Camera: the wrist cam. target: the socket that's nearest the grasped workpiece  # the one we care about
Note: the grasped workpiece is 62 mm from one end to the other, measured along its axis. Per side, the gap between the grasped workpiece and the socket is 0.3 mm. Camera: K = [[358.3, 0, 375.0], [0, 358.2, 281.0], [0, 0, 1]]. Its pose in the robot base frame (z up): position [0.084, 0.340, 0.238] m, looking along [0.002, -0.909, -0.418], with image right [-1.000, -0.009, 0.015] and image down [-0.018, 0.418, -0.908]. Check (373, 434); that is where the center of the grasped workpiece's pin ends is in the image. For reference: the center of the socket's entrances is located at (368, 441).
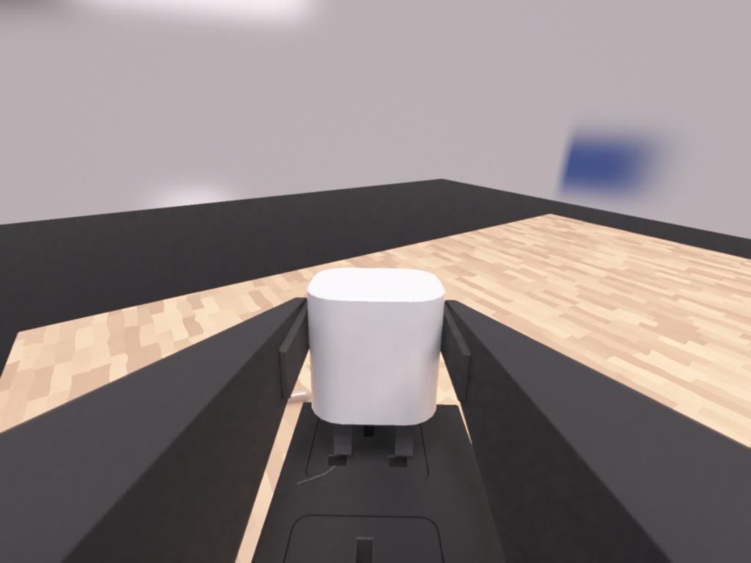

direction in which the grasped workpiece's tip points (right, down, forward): [-0.02, 0.96, 0.29]
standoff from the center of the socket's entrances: 2 mm
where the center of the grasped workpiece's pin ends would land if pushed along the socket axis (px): (373, 439)
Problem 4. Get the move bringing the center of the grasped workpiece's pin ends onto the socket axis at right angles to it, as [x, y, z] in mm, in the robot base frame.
[2.0, 1.4, 0.2]
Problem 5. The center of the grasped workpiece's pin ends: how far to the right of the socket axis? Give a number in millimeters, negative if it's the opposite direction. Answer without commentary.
2
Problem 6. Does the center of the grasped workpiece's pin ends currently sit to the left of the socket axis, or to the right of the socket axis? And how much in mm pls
2 mm right
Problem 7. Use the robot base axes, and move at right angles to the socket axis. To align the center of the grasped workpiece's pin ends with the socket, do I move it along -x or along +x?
+x
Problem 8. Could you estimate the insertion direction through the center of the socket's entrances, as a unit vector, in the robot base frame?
[0.00, 0.14, -0.99]
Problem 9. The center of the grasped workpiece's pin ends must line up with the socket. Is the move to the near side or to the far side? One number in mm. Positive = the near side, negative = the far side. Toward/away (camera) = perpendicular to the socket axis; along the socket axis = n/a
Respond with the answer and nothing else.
1
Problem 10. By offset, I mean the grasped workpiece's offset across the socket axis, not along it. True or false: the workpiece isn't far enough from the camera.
False
